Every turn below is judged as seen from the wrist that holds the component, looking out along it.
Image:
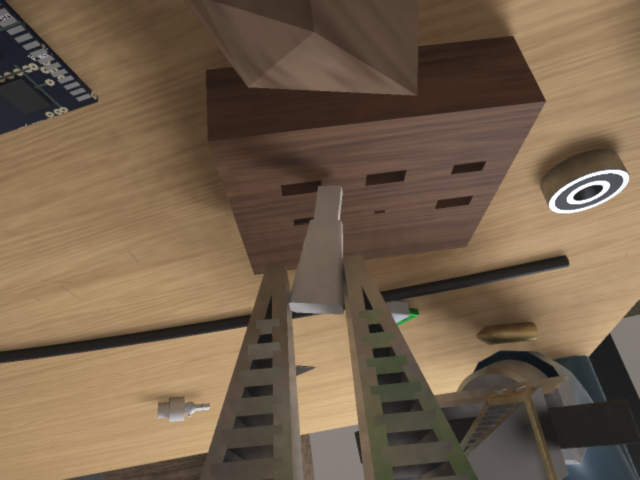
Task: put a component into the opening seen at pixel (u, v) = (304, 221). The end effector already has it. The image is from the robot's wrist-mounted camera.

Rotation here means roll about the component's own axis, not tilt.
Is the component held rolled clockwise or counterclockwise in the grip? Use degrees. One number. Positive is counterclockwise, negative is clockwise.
8
